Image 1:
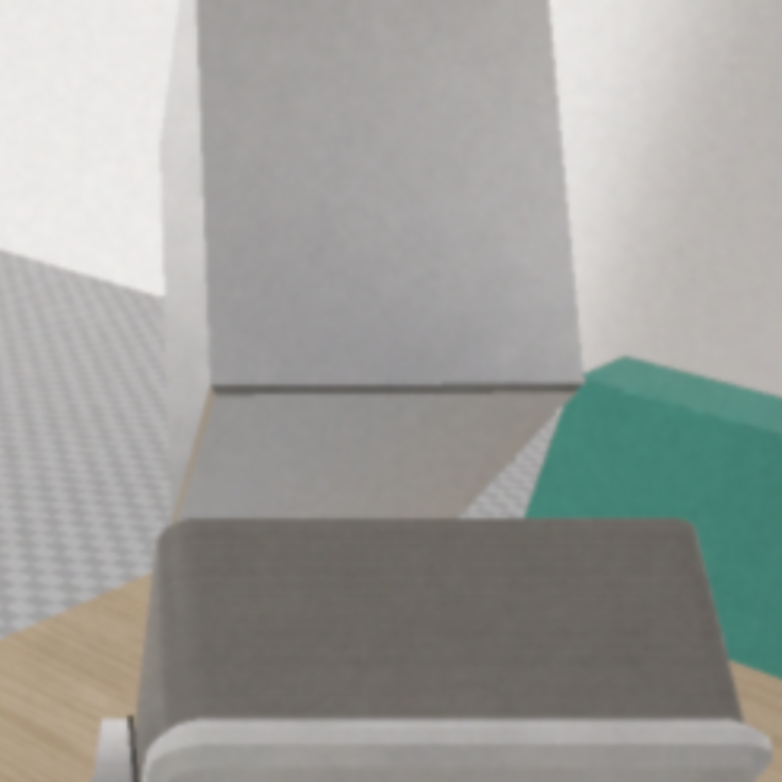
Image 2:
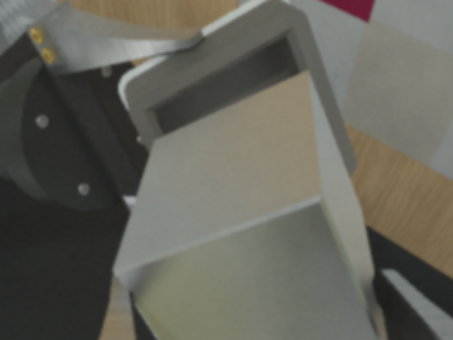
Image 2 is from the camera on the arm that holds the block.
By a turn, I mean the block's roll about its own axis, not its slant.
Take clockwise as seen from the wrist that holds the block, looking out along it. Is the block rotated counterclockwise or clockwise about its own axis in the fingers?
counterclockwise

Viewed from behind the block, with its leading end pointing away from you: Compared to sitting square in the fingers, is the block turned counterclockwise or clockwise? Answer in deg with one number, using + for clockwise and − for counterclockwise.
-31

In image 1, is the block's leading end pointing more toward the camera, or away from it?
toward
